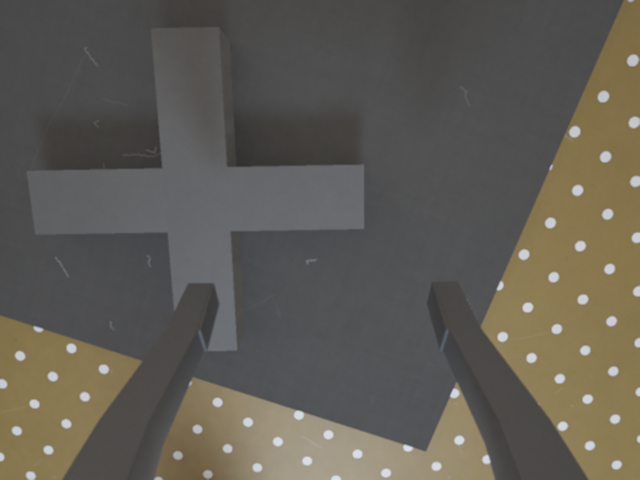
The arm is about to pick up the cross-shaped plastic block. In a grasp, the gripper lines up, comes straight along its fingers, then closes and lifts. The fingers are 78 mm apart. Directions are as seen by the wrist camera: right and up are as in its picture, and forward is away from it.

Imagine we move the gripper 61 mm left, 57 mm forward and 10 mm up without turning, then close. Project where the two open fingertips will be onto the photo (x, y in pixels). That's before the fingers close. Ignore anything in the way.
(126, 260) and (278, 259)

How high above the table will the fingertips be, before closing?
8 mm

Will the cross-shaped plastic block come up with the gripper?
Yes.
